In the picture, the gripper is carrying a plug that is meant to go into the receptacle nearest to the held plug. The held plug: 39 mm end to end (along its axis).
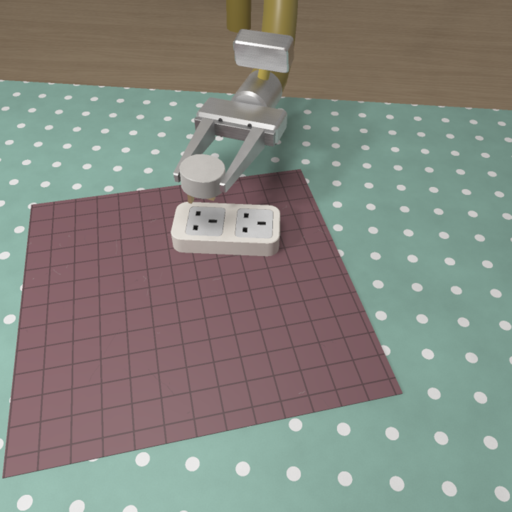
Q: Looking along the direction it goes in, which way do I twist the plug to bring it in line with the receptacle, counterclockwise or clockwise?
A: Twist it 16° counterclockwise.
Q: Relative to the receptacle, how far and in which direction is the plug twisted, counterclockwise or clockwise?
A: It's twisted 16° clockwise.
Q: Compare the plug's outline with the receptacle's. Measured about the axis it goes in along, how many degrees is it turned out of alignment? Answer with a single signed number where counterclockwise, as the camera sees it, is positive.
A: -16 degrees
